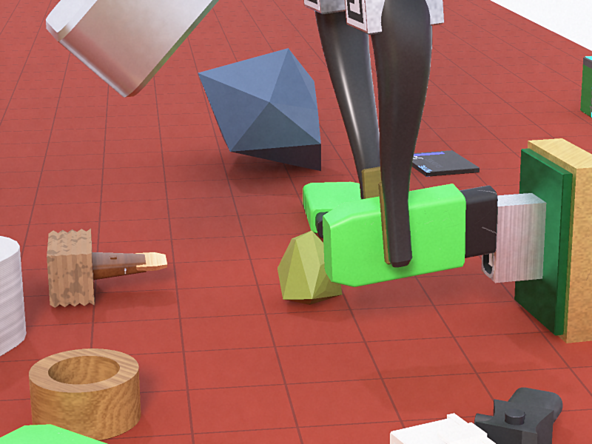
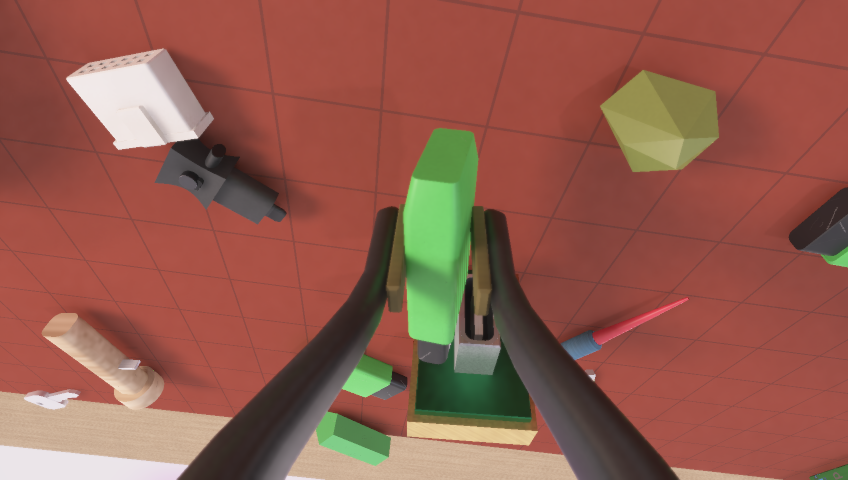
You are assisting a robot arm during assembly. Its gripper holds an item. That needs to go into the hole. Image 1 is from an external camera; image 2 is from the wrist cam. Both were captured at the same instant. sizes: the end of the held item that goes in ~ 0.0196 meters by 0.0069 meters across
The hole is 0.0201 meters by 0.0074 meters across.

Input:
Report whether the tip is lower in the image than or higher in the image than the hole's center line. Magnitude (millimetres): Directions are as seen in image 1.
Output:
6 mm higher
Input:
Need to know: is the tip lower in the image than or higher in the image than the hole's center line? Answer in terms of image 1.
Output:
higher
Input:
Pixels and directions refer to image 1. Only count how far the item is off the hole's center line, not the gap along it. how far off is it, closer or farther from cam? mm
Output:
closer, 13 mm
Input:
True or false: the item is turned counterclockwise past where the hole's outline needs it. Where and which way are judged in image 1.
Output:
False
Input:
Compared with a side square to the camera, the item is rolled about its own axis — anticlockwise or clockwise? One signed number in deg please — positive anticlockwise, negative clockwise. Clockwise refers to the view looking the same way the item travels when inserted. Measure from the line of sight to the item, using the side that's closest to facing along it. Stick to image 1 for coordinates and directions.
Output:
-30.2
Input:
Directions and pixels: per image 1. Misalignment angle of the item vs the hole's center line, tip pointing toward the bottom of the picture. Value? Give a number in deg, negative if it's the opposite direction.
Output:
-5.4
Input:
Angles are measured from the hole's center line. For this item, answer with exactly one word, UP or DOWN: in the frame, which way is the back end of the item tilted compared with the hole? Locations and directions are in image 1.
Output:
DOWN
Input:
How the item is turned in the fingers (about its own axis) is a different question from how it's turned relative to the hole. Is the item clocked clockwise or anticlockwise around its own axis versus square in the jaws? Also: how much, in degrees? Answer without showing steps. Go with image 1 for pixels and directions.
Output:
10.6 deg clockwise
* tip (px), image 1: [492, 219]
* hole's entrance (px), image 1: [488, 239]
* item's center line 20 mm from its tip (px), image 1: [425, 231]
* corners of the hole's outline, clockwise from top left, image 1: [485, 202], [494, 210], [492, 276], [482, 268]
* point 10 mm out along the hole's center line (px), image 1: [455, 242]
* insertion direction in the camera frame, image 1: [0.97, -0.08, 0.21]
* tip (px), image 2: [439, 329]
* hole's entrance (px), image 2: [478, 307]
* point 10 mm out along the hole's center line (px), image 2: [483, 283]
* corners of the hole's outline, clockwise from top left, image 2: [464, 276], [490, 278], [494, 341], [464, 339]
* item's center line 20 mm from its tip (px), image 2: [441, 271]
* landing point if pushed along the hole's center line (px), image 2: [438, 336]
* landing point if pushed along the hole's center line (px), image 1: [503, 218]
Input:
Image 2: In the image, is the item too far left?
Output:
Yes
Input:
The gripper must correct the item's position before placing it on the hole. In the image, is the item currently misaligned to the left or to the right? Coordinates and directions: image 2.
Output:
To the left
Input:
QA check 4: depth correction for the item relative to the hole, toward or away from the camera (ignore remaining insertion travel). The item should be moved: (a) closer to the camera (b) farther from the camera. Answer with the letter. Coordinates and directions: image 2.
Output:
b
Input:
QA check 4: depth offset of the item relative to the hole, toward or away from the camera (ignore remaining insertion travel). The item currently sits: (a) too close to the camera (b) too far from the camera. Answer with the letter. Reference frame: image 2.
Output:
a
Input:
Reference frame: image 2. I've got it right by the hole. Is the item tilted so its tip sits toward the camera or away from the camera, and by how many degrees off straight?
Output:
Tip toward the camera, 4.8°
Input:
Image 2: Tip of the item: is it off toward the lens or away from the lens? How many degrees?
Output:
Toward the lens, 4.8°
